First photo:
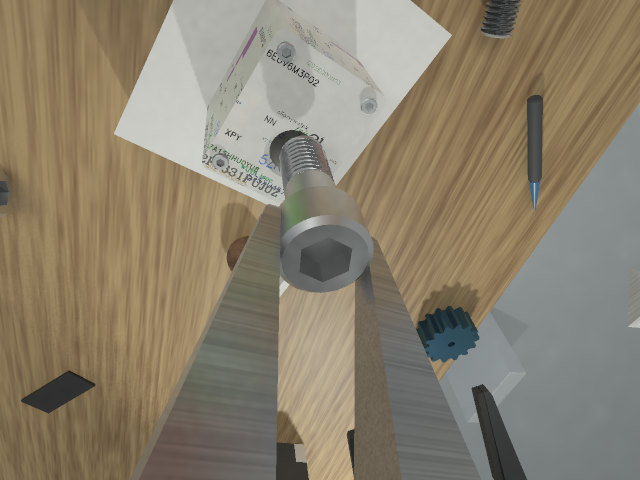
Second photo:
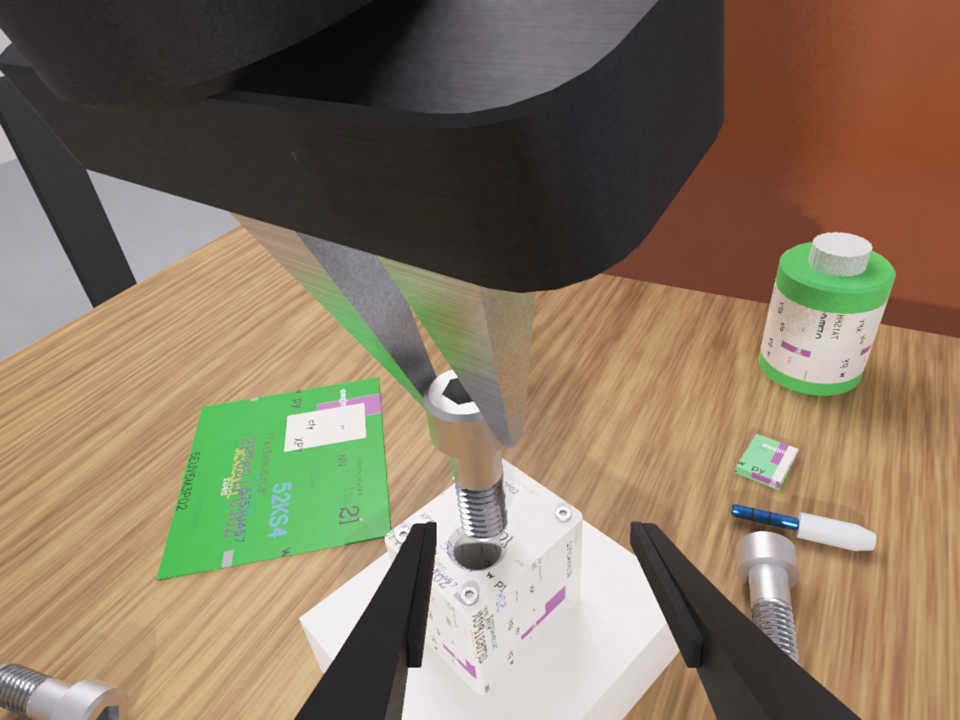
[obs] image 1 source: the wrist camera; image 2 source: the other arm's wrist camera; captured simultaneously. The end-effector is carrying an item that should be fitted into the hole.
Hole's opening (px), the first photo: (292, 153)
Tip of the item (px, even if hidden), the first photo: (302, 156)
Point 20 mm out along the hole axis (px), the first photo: (299, 182)
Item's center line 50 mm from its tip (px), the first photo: (322, 245)
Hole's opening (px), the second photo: (477, 545)
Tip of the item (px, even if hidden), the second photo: (484, 524)
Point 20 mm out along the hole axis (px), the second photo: (472, 505)
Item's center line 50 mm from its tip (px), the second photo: (468, 405)
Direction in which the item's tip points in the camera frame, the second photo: [0.10, 0.81, 0.57]
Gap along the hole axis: 7.8 mm
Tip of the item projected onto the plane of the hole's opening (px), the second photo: (486, 539)
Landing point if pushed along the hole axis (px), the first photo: (299, 145)

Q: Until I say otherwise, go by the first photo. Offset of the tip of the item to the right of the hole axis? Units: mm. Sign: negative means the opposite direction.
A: +3.1

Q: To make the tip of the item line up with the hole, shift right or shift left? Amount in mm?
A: Left, 3.1 mm

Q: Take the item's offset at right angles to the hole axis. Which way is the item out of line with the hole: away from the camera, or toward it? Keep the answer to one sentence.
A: It is out of line toward the camera.

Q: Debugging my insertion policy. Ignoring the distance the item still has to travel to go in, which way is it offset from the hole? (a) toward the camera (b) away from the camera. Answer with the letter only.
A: a

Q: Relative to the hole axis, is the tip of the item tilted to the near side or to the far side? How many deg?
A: Far side, 1 deg

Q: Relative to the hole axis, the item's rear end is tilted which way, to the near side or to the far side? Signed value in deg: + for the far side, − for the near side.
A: -1

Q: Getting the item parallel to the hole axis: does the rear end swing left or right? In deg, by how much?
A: Right, 1 deg

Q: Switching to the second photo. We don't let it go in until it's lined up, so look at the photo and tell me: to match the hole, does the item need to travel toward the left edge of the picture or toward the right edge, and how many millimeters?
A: Toward the left edge, 3.4 mm

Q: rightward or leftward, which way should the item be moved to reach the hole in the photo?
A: leftward

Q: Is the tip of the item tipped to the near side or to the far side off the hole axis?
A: Near side

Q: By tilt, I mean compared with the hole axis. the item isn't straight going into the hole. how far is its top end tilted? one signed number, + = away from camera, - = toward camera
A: +2°
